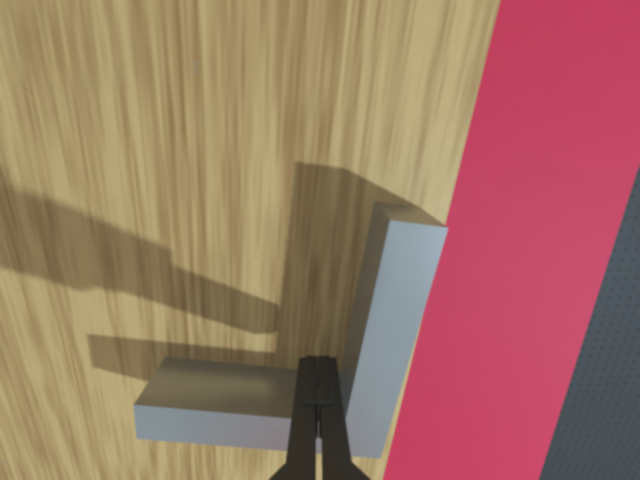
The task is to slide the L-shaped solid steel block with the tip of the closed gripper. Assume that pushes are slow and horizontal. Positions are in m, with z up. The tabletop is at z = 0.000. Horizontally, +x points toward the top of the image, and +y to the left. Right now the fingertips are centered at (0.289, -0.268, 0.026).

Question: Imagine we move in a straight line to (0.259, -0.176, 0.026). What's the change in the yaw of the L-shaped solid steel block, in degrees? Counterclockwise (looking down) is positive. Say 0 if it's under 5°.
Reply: 12
